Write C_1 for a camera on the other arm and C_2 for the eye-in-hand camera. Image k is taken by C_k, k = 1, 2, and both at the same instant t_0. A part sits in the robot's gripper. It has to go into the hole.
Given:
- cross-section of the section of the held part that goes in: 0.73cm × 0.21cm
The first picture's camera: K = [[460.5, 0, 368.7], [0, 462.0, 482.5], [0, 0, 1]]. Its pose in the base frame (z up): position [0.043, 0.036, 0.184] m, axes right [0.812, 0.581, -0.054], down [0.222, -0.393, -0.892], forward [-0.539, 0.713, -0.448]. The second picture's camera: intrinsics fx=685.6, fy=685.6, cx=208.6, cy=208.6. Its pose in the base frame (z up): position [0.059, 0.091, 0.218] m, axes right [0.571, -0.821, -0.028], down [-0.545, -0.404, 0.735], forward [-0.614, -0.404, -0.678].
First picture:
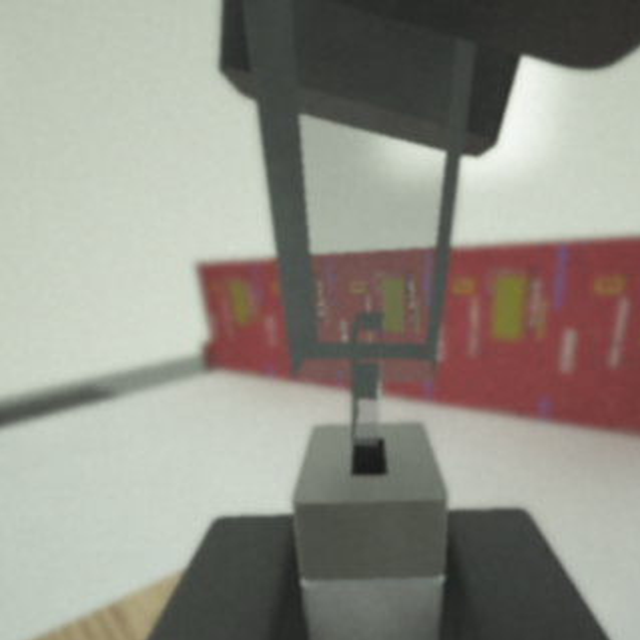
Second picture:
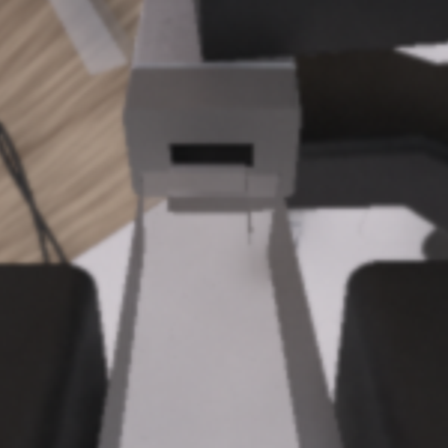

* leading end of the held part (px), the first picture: (367,427)
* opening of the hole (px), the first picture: (368,455)
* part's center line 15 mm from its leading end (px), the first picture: (368,226)
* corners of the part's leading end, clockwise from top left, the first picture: (358,412), (380,412), (377,446), (351,445)
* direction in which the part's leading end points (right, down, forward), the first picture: [-0.01, 0.87, 0.49]
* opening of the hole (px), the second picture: (211,155)
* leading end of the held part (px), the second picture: (207,172)
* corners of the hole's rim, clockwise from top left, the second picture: (168,143), (254,143), (253,166), (170,166)
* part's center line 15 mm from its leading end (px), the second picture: (210,294)
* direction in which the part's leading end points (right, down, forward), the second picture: [-0.02, -0.69, 0.72]
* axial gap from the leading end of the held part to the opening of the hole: 2.3 mm
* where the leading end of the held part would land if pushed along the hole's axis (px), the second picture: (207,155)
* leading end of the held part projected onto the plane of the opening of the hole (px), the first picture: (368,453)
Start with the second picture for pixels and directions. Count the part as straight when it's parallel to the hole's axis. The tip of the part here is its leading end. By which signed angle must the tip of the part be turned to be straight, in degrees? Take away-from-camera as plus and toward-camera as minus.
-1.9°
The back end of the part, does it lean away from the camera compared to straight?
No
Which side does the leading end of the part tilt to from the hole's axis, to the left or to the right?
left
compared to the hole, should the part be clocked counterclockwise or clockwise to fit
counterclockwise
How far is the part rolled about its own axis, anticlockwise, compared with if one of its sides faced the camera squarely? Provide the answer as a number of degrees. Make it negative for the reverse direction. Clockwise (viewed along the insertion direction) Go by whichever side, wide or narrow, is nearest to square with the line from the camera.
-3.8
